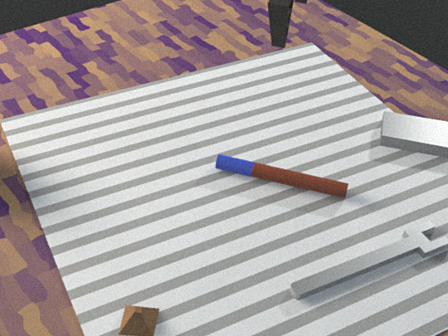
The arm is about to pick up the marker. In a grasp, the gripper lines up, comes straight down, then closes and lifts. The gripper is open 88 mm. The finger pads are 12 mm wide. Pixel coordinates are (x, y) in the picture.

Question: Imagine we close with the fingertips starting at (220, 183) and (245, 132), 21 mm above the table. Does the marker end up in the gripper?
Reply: No
